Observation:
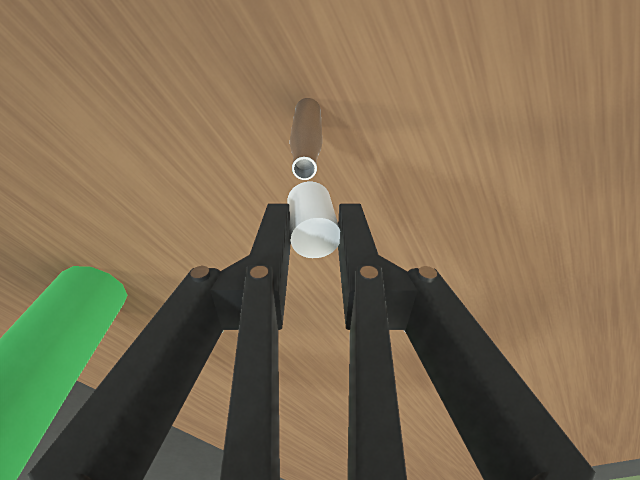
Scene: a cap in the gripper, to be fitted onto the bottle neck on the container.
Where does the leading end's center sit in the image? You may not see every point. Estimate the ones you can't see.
[308, 200]
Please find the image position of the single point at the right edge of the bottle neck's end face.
[317, 169]
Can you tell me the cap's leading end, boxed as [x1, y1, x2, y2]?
[287, 181, 330, 218]
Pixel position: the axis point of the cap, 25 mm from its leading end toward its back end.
[315, 237]
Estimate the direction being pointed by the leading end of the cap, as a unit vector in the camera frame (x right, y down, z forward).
[-0.12, -0.61, 0.78]
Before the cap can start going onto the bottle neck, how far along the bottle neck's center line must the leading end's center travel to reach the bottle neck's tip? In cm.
3.47 cm
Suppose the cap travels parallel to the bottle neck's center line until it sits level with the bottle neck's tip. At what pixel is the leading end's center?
[309, 165]
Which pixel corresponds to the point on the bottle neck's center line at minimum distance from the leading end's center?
[302, 204]
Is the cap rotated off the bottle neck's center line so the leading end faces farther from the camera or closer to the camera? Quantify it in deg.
0.0°
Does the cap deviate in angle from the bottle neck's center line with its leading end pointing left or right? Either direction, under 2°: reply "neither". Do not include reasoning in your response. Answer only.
Left
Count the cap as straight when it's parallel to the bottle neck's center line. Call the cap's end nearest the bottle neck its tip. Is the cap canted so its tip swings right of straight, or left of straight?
Left
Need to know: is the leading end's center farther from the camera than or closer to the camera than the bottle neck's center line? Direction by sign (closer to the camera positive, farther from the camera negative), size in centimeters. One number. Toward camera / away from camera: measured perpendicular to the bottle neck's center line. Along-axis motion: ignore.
0.22
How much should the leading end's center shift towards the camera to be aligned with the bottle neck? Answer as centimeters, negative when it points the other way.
-0.22
